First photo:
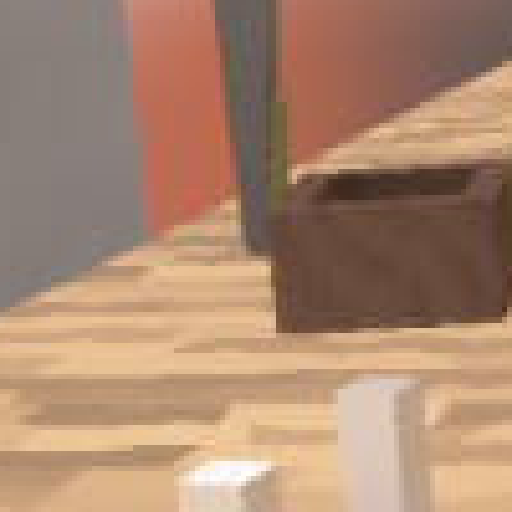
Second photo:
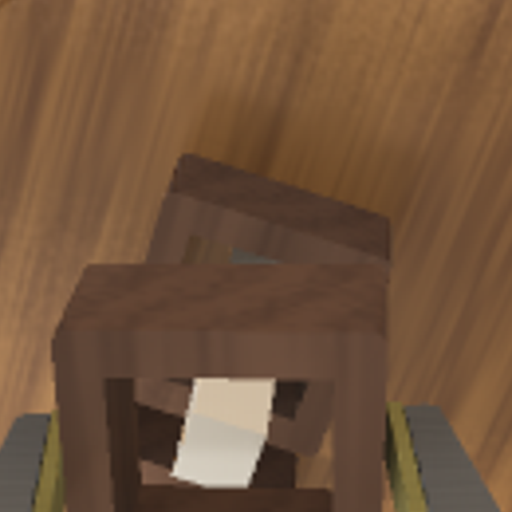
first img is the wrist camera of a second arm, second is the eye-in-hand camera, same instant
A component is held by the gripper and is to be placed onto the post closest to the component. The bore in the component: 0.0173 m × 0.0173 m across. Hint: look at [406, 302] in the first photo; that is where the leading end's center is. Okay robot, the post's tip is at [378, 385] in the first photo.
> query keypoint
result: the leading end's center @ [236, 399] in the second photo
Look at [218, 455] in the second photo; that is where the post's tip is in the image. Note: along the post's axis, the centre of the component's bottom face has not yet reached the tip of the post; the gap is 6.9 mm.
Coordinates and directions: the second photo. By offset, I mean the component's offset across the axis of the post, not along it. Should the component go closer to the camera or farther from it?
Farther
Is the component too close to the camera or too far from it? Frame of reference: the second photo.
Too close
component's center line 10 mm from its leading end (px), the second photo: [224, 457]
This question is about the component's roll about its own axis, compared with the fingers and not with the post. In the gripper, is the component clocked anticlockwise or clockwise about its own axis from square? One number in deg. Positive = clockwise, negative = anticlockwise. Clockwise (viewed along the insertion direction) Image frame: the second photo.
-0.5
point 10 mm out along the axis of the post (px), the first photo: [369, 295]
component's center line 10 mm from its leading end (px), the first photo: [397, 215]
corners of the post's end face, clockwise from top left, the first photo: [334, 393], [364, 376], [421, 377], [392, 395]
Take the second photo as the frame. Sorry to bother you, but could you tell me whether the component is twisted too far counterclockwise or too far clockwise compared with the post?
Counterclockwise
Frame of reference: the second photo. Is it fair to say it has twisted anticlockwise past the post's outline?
Yes
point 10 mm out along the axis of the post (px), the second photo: [207, 511]
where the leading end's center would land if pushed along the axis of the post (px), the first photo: [411, 362]
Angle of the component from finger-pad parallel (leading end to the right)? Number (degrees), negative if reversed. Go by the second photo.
6.0
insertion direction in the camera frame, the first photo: [0.09, 0.99, 0.13]
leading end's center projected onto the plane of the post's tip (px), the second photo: [243, 365]
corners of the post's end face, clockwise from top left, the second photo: [193, 412], [266, 435], [243, 498], [171, 475]
